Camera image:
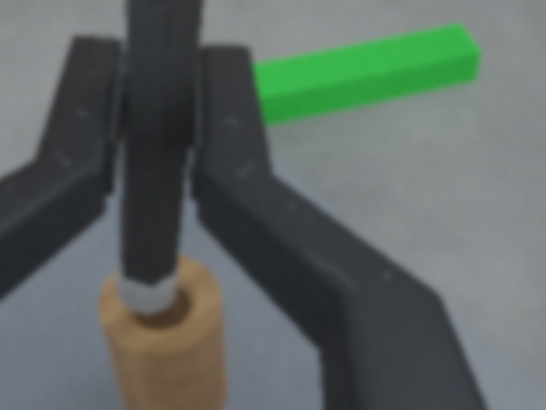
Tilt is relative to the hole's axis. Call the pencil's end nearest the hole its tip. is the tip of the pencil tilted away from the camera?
yes
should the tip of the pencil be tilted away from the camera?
no
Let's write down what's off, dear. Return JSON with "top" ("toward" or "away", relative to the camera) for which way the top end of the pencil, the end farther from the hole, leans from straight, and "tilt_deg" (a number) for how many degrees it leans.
{"top": "toward", "tilt_deg": 2.2}
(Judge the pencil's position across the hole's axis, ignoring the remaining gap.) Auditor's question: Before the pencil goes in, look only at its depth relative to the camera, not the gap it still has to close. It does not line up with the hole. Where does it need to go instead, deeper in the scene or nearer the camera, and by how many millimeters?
Deeper in the scene, 2.8 mm
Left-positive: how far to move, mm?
-2.2 mm
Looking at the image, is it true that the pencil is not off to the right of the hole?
Yes
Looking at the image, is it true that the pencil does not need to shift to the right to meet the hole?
No
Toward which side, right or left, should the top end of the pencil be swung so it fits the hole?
left
